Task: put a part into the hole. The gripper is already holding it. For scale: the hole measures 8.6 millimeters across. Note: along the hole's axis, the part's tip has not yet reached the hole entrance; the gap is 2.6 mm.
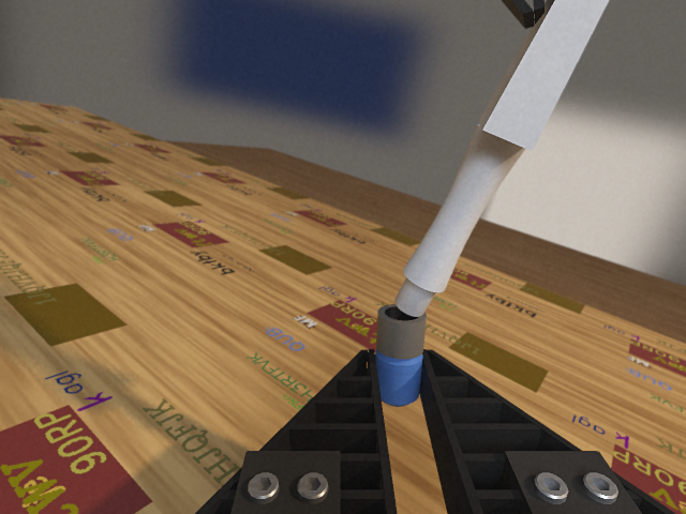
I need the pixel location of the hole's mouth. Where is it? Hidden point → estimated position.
[402, 313]

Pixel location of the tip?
[408, 307]

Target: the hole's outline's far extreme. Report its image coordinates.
[402, 306]

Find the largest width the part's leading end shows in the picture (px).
32

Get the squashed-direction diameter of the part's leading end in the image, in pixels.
14

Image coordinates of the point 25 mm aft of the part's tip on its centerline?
[458, 215]

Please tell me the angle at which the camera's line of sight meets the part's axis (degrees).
63

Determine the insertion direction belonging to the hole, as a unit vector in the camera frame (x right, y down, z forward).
[-0.02, 0.95, 0.31]

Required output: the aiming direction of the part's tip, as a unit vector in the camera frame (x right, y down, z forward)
[-0.35, 0.82, 0.45]

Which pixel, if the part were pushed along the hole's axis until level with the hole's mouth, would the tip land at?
[407, 317]

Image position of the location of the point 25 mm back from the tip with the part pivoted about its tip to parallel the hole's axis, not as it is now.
[417, 202]

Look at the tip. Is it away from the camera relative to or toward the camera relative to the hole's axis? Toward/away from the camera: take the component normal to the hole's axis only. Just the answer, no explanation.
toward

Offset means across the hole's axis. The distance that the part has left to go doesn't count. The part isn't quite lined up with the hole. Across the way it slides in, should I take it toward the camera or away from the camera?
away

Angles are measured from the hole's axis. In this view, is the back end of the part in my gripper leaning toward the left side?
No

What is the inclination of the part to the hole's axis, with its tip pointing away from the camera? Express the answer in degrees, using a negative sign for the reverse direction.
7

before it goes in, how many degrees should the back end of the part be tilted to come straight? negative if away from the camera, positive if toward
-7°

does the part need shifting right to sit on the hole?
no

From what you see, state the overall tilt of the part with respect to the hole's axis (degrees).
22
